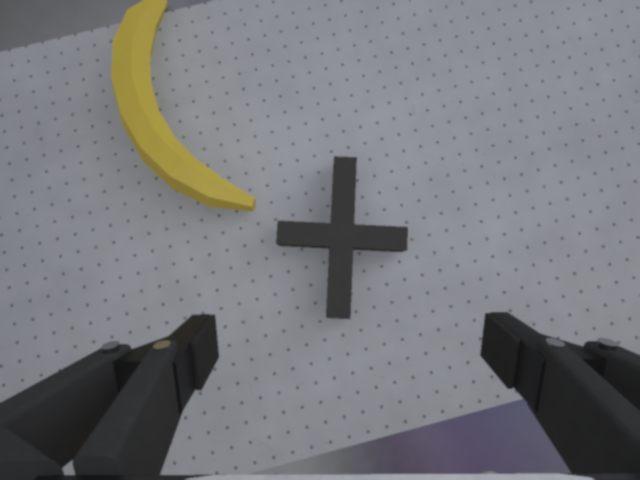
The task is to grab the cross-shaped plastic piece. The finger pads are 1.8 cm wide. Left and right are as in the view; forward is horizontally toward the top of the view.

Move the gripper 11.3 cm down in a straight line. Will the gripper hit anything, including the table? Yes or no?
Yes
